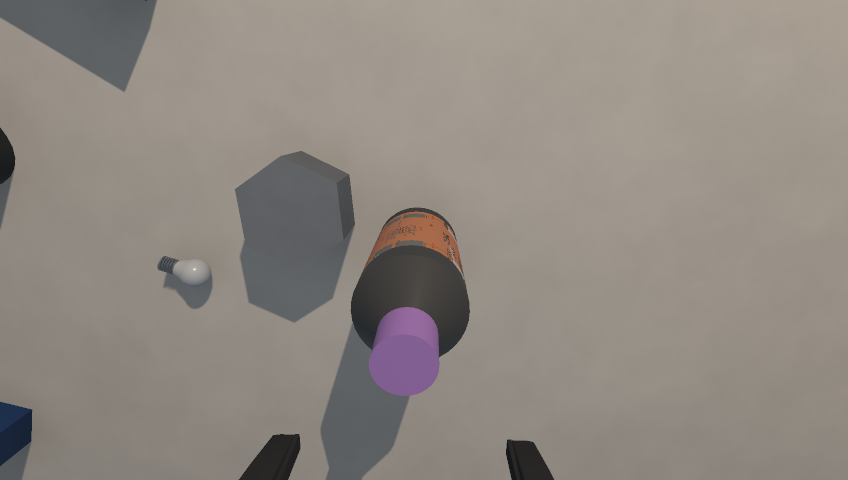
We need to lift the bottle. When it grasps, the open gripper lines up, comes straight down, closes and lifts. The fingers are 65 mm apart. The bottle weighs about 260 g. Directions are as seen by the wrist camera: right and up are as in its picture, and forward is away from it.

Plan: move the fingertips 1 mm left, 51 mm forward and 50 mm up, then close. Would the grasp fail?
Yes

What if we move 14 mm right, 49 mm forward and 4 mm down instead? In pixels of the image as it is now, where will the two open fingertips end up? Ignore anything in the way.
(365, 395) and (515, 399)

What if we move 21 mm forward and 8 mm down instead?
(317, 434) and (494, 439)

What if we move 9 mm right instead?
(329, 440) and (535, 445)

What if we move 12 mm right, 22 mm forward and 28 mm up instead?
(349, 337) and (525, 341)

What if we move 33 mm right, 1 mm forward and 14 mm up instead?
(405, 394) and (610, 399)

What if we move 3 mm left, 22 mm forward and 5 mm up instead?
(309, 398) and (485, 402)

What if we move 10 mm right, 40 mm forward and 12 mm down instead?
(352, 424) and (510, 428)

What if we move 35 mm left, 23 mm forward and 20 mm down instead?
(225, 463) and (400, 468)
